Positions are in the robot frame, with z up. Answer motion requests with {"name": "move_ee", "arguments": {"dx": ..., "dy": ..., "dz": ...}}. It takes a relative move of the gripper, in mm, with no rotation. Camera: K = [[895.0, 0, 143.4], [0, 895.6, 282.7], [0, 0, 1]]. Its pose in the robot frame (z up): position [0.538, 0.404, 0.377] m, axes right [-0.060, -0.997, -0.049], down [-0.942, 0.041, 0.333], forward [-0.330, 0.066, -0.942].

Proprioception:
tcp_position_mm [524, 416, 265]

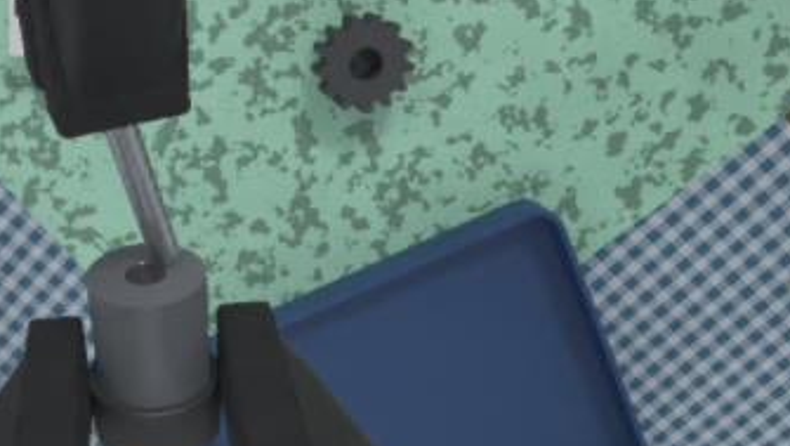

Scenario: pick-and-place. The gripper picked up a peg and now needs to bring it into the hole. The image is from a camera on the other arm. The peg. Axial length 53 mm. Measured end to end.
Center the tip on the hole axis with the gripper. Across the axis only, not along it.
{"name": "move_ee", "arguments": {"dx": -1, "dy": 3, "dz": 3}}
